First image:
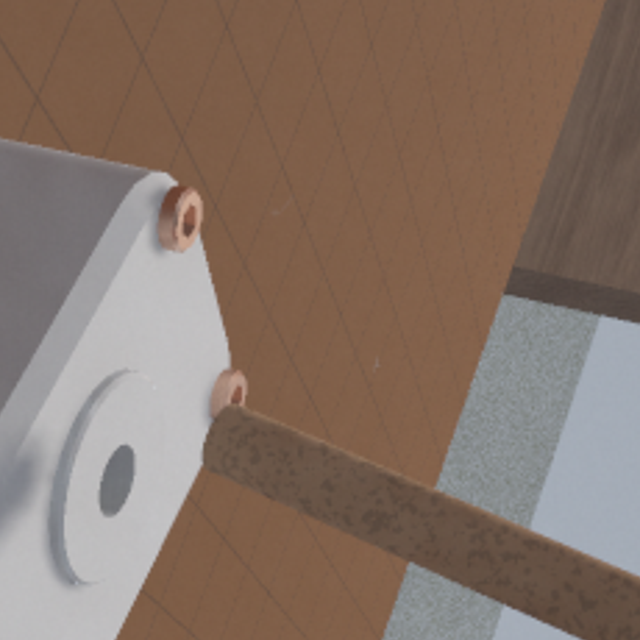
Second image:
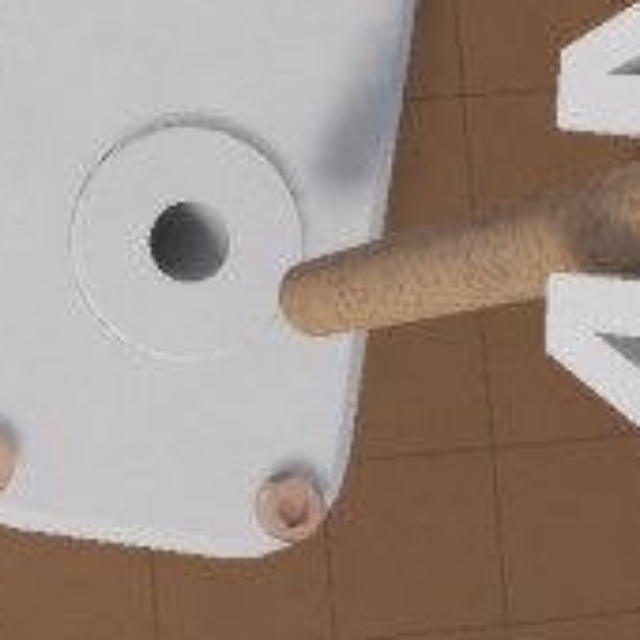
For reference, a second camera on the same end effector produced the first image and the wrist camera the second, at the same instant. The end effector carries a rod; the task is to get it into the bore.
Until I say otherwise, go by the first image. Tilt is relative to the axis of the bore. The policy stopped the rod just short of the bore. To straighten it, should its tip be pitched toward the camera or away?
Its tip should be pitched toward the camera.
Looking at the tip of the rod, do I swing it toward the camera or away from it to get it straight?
Toward
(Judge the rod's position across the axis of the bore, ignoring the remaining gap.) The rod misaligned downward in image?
No
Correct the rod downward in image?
Yes
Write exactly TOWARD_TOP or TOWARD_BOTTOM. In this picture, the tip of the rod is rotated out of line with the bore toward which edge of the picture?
TOWARD_TOP
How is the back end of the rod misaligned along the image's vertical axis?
Tilted down
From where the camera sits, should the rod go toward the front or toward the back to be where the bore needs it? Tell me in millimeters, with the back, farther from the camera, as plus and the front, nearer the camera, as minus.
+5.6 mm
